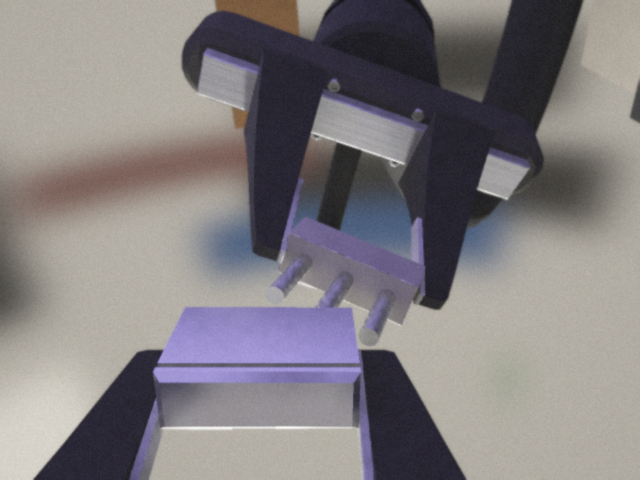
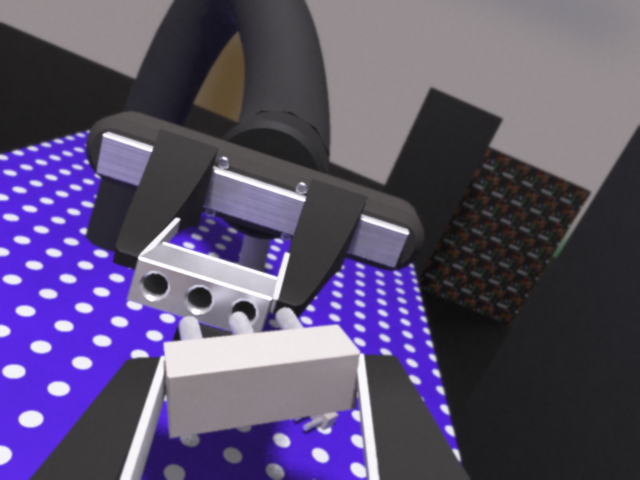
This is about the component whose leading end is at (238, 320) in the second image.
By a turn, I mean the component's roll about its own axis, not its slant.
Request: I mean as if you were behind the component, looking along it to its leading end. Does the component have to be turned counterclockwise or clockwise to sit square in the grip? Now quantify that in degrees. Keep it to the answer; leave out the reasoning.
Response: 3 degrees counterclockwise

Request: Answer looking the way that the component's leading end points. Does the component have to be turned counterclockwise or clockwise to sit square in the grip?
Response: Counterclockwise

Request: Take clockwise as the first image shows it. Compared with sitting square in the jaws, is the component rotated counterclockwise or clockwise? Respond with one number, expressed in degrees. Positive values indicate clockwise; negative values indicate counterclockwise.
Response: -3

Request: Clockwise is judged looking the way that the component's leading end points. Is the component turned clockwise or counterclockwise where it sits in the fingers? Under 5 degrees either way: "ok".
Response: ok
